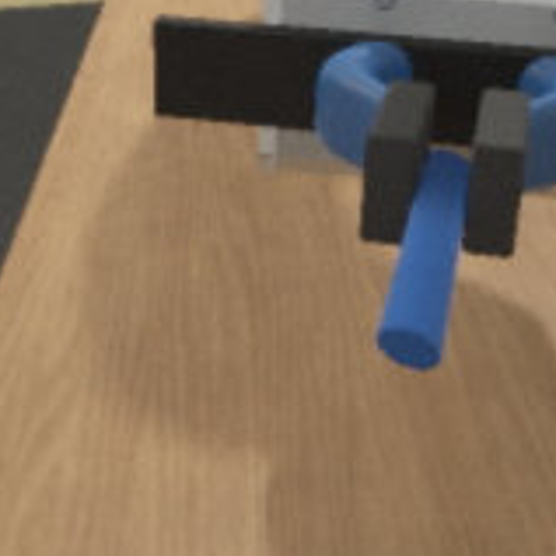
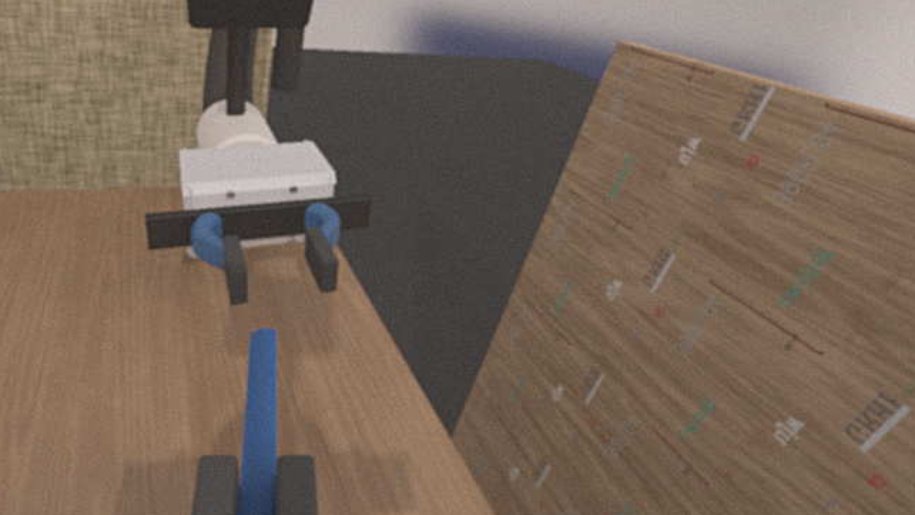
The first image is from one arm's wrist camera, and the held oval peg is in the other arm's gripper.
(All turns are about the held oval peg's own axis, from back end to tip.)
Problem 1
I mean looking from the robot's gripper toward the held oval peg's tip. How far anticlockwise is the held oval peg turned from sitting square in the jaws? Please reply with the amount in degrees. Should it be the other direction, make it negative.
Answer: 19
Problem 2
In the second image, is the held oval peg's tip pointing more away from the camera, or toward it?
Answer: Away
